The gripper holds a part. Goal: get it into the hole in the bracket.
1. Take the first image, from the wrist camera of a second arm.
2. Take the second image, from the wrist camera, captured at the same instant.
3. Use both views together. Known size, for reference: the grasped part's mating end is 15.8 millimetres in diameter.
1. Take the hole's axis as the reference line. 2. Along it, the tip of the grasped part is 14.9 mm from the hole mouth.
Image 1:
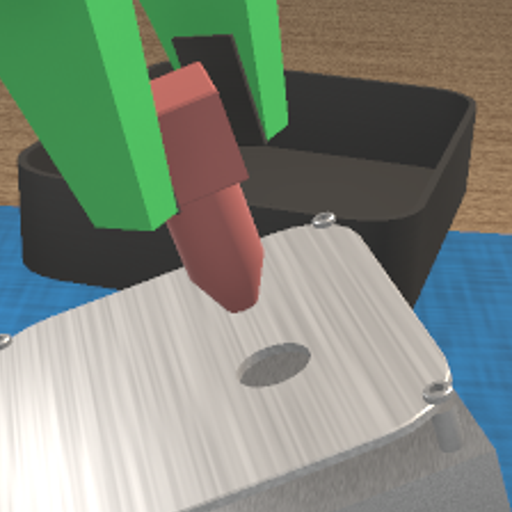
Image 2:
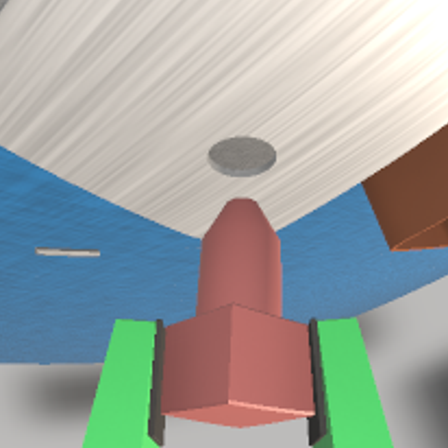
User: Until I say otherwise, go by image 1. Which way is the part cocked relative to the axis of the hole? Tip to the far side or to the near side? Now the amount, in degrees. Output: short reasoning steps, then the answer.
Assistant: If it were straight, the part would be seen about 64° from end-on
It's seen about 62° from end-on
Its back end leans 64 - 62 = 2° to the near side, so its tip points to the far side
Final answer: 2° to the far side
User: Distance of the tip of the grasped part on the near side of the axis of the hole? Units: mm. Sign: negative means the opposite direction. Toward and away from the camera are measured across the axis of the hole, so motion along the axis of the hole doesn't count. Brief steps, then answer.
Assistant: Image 1: tip at (242, 303), hole at (273, 364)
Image 2: tip at (242, 206), hole at (242, 157)
Let g be the gap along the axis, d the offset away from image 1's camera, and s the offset to the right in image 1
s ≈ -1.7 mm
In image 1 it looks 13.8 mm out along the axis: 0.87 g + 0.49 d = 13.8
In image 2 it looks 10.5 mm out along the axis: 0.8 g - 0.43 d + 0.42 s = 10.5
Solving: g = 14.9 mm, d = 1.7 mm
Final answer: -1.7
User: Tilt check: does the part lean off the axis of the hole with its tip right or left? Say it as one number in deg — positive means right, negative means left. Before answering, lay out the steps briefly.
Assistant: Tip at (242, 303)
30 mm back along its center line: (190, 171)
If it were straight, that would be at (193, 168)
The difference has a component of 4.4 px left
At about 5.29 px/mm, that's 4.4 / 5.29 = 0.8 mm
Its back end leans asin(0.8 / 30) = 2° that way, so its tip points right
Final answer: 2
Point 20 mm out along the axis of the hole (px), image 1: (243, 281)
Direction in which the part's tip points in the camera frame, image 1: [0.31, 0.77, 0.56]
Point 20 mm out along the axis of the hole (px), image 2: (243, 231)
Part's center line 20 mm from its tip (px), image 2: (239, 290)
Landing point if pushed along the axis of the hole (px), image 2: (241, 152)
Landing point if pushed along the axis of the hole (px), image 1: (263, 364)
